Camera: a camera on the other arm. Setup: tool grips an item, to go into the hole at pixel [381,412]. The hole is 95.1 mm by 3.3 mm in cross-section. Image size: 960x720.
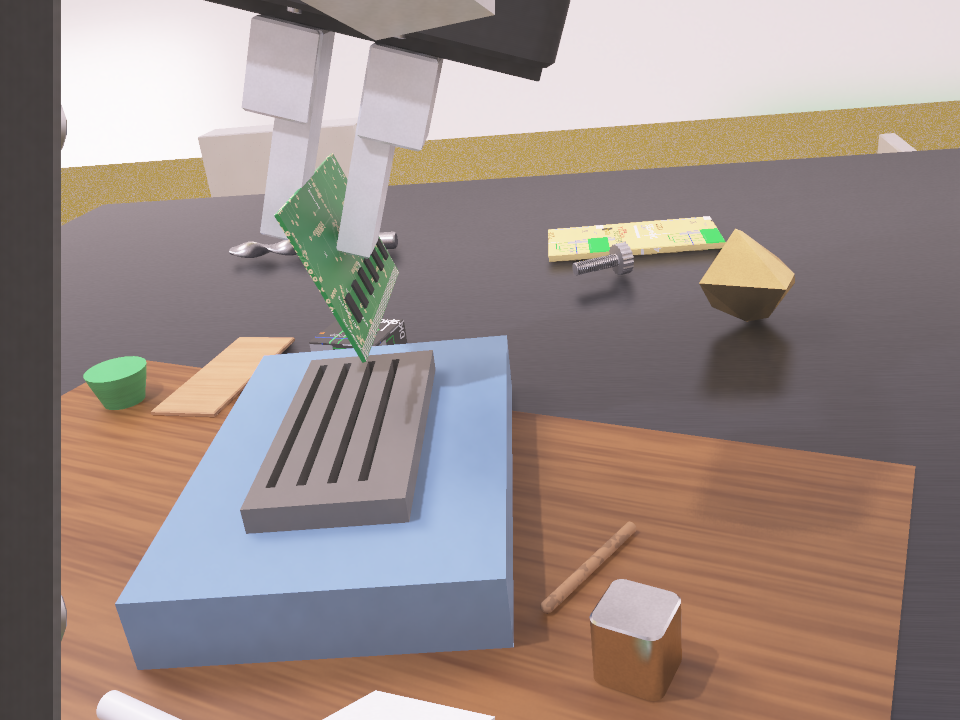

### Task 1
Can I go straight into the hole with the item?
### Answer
Not yet. Tilt the item's tail end 20 degrees to the right and 4 degrees nearer to the camera, pivoting on its lower end. Shift the item 7 mm to the left and 29 mm nearer to the camera. Then push it straight in.
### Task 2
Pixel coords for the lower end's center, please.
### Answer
(383, 312)
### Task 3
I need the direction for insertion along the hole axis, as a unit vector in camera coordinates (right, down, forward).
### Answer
[0.10, 0.90, 0.41]
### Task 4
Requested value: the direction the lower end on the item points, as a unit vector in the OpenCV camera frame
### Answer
[0.44, 0.82, 0.36]
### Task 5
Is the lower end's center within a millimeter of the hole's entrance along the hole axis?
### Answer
no
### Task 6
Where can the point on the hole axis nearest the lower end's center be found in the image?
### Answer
(369, 342)
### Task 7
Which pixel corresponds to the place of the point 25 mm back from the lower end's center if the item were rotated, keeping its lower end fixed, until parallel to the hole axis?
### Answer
(373, 251)
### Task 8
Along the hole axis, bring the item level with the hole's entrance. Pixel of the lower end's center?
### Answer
(393, 377)
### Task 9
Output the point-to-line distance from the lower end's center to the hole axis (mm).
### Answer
30 mm
